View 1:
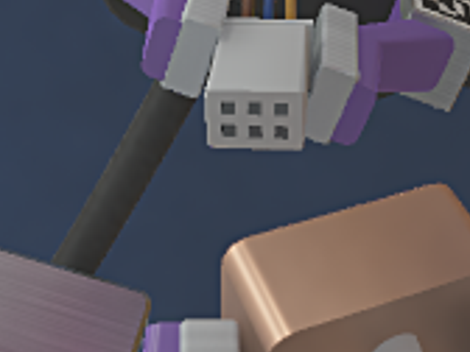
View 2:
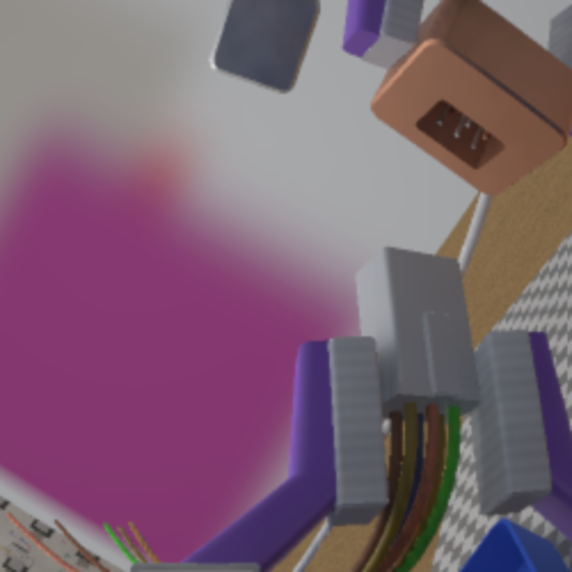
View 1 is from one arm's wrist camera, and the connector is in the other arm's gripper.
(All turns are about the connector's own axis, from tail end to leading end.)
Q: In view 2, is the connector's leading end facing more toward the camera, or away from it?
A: Away
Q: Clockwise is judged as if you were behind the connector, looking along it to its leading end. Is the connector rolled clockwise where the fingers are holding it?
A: Yes
